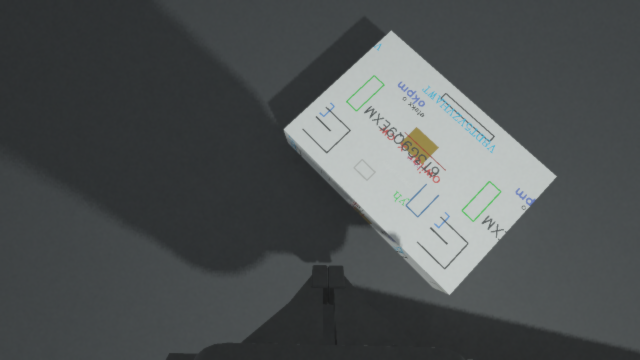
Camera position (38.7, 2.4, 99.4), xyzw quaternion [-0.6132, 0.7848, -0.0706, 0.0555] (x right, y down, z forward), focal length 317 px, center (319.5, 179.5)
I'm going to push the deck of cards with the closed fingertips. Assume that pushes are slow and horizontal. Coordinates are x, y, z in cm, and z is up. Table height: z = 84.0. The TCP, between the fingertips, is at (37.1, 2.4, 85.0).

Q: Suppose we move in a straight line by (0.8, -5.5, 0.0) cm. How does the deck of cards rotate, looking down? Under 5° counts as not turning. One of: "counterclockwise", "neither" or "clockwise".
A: counterclockwise

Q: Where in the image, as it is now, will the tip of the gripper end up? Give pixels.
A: (442, 223)

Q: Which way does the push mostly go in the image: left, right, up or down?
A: right

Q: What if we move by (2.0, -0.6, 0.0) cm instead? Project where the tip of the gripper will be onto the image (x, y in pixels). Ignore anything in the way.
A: (329, 226)
